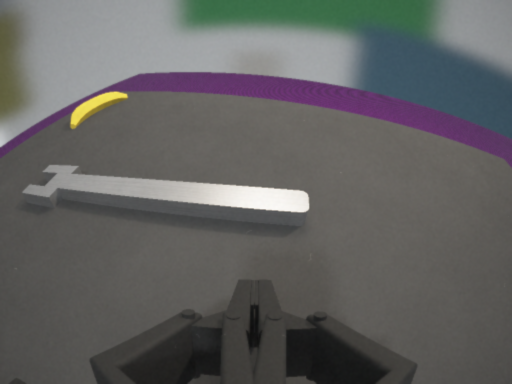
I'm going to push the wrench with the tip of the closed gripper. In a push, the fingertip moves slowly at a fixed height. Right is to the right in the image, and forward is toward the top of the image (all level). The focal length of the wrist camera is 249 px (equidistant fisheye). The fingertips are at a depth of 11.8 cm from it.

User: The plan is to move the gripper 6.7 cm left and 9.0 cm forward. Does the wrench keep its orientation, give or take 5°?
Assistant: No.

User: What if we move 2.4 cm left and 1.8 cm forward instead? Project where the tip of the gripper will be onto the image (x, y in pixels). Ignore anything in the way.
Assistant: (211, 268)

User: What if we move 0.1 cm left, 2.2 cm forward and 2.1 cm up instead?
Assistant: (252, 239)

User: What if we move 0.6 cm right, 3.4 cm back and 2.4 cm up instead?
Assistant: (271, 350)

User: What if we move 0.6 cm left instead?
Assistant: (243, 298)

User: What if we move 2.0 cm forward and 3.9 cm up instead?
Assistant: (255, 216)

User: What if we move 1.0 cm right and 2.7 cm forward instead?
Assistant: (272, 256)
